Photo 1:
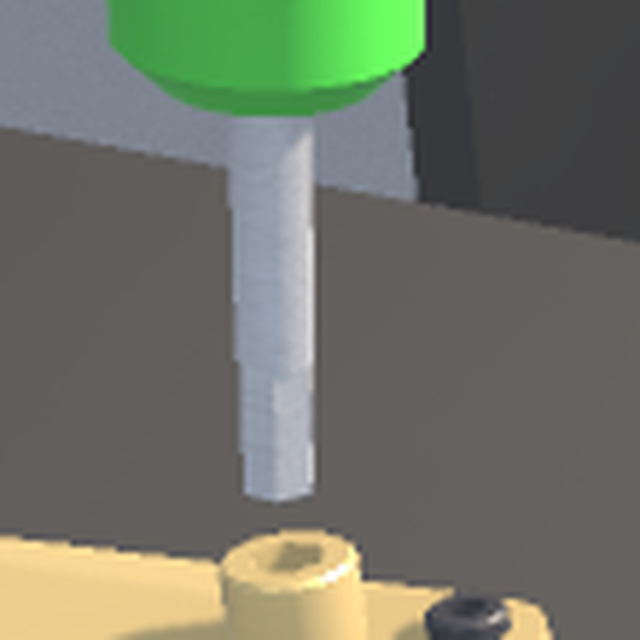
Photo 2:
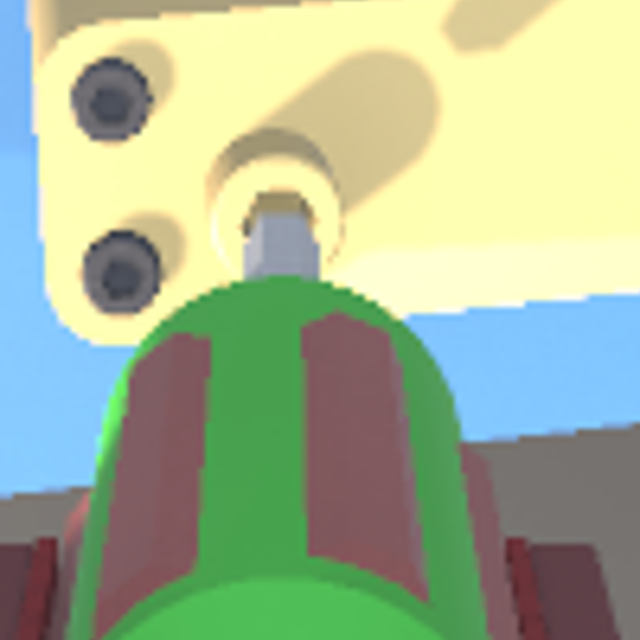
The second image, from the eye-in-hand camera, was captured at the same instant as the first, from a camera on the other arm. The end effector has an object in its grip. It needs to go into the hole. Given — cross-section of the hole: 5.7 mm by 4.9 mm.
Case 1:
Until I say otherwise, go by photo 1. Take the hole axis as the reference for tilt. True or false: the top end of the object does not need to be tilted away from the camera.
False
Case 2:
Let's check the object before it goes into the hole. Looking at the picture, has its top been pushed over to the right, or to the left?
Right
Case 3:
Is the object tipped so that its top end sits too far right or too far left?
right
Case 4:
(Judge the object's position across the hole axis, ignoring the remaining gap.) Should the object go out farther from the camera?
Yes
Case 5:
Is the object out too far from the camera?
No
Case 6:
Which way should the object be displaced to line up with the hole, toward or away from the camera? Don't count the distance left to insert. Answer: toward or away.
away
